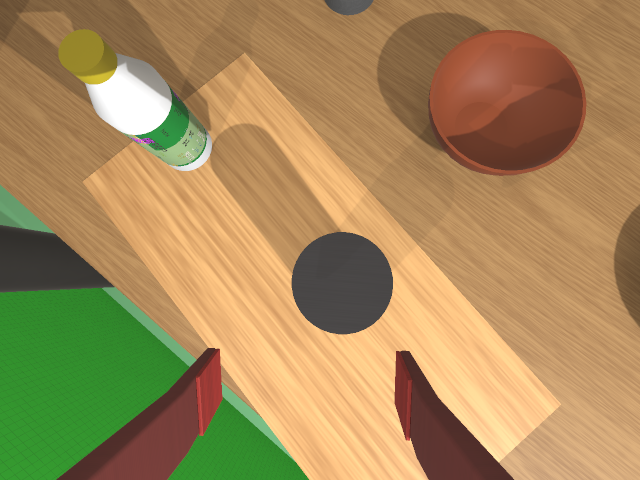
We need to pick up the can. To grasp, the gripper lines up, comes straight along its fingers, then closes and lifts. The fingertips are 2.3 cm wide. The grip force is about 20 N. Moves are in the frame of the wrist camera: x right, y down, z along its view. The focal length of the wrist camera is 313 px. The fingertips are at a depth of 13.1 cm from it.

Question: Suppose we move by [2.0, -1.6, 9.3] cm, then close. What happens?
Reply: It's held firmly, and lifts cleanly.

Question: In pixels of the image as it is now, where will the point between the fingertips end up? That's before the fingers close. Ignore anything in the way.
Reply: [340, 296]

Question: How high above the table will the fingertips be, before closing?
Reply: 9.9 cm
